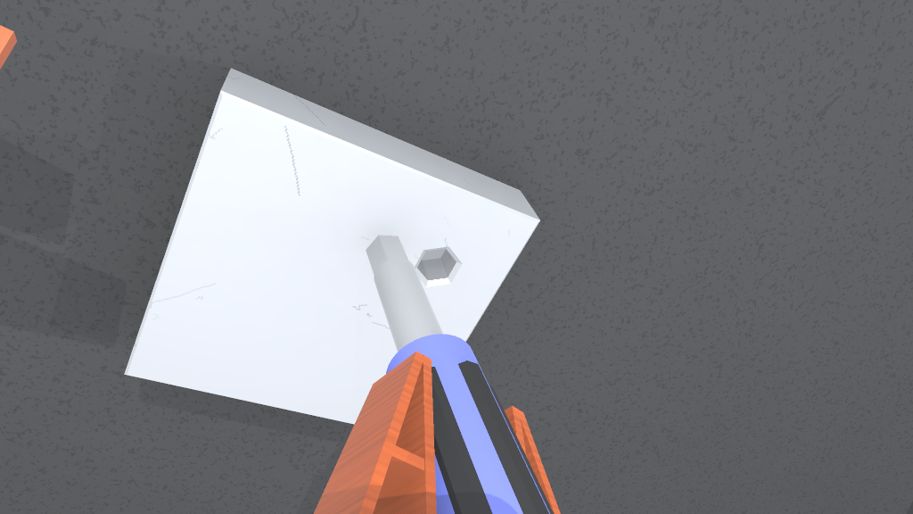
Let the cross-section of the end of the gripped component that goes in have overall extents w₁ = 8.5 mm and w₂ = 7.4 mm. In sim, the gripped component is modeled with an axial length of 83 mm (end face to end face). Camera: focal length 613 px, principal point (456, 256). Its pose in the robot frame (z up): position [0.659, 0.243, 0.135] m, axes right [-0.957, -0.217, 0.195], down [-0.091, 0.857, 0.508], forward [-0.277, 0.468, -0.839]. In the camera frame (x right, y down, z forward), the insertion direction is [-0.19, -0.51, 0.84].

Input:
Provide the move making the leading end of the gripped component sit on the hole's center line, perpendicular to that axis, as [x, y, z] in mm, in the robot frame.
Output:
[-13.7, 5.9, 0.0]

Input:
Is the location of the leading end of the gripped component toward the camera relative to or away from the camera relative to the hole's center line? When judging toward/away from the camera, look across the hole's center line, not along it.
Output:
toward

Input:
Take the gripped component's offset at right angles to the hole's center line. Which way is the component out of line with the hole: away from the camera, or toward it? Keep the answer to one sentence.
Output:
It is out of line toward the camera.

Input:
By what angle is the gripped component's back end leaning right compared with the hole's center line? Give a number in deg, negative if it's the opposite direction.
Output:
+5

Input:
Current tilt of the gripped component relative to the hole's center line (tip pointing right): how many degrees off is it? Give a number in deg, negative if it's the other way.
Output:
-5

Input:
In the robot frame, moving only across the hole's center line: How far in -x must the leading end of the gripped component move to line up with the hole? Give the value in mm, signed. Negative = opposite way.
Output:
+13.7

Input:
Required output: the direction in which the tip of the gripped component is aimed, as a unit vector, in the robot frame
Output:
[0.11, -0.03, -0.99]

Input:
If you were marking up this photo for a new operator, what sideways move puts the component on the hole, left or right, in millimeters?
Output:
Right, 10.3 mm

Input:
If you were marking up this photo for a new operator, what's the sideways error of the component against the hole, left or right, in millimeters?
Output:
Left, 10.3 mm

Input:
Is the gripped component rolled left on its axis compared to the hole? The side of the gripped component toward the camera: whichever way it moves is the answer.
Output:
no

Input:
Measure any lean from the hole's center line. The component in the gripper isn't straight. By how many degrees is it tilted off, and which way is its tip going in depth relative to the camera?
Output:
4°, tip toward the camera

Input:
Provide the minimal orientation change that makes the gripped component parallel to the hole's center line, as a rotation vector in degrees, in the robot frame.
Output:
[2, 6, 0]

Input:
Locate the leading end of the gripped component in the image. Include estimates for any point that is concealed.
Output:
(384, 249)

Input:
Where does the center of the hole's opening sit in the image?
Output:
(437, 267)

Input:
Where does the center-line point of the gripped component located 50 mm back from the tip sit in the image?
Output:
(452, 427)

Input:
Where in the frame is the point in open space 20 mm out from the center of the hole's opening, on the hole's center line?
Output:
(454, 318)

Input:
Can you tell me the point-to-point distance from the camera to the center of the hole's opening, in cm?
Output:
14.1 cm

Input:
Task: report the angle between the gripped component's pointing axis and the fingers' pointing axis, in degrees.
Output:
16 degrees

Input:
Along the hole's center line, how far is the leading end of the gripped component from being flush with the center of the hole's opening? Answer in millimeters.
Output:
4.5 mm

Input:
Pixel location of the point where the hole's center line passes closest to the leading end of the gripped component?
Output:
(441, 277)

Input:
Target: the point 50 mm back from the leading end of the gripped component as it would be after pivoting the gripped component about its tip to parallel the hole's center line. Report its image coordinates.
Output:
(418, 420)

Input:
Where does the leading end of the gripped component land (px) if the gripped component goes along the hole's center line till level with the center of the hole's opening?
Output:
(382, 239)
